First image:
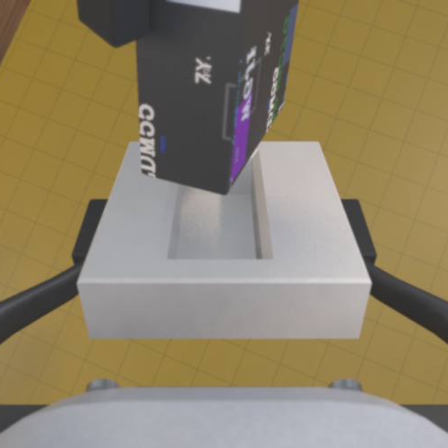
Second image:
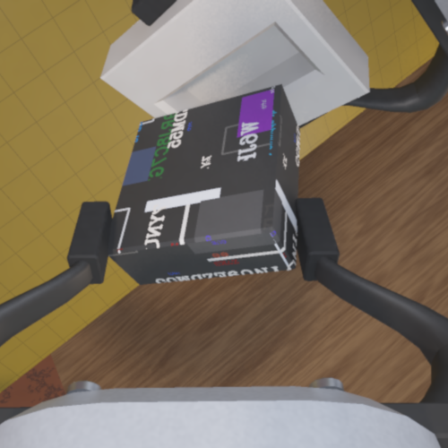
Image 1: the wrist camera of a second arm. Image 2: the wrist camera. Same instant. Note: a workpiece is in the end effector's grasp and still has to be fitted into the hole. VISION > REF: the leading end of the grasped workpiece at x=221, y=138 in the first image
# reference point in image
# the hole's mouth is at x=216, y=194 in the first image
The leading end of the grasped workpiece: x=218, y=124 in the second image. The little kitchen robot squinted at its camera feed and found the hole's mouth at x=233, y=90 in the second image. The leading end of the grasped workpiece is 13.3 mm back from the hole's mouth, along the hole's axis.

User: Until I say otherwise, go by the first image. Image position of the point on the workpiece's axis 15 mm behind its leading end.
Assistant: x=225, y=75

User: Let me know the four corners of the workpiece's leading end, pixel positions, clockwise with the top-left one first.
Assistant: x=219, y=97, x=278, y=109, x=223, y=195, x=147, y=175

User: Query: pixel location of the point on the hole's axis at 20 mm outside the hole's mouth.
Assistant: x=215, y=116

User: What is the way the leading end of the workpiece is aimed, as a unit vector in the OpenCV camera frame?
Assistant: [-0.07, 0.78, 0.62]

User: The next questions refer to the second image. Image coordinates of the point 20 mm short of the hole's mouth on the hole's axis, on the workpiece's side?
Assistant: x=226, y=140

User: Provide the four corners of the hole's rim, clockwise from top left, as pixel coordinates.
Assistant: x=161, y=104, x=273, y=30, x=315, y=74, x=203, y=136

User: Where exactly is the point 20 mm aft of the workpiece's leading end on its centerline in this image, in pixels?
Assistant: x=210, y=174

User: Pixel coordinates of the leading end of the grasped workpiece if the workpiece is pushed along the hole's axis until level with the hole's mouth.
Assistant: x=223, y=92

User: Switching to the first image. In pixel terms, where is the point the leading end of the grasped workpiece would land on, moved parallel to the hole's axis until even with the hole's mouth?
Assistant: x=221, y=188

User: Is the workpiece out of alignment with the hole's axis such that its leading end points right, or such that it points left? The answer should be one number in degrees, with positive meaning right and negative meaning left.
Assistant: -4

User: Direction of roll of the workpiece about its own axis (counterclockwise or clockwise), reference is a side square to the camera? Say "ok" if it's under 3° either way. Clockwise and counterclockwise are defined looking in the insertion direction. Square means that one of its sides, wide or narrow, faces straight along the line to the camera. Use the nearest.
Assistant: Clockwise

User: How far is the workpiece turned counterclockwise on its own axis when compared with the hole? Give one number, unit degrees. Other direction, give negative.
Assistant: -19

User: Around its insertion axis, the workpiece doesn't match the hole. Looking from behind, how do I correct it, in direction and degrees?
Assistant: Counter-clockwise by 19°

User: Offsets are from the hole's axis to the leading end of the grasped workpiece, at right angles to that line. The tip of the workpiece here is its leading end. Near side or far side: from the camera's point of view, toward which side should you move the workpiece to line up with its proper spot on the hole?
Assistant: Near side

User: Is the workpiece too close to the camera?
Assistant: No.

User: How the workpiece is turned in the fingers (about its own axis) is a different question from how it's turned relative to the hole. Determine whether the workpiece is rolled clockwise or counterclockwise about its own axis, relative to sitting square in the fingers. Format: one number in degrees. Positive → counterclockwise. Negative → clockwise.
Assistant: 24

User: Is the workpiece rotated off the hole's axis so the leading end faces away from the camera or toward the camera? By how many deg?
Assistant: Away, 4°

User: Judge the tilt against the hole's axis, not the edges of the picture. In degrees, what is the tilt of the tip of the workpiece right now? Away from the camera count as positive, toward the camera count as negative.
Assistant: +4°

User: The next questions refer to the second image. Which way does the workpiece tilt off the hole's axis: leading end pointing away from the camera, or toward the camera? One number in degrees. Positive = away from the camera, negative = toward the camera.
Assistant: 5

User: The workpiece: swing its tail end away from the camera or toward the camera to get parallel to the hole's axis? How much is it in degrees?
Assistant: Away, 5°
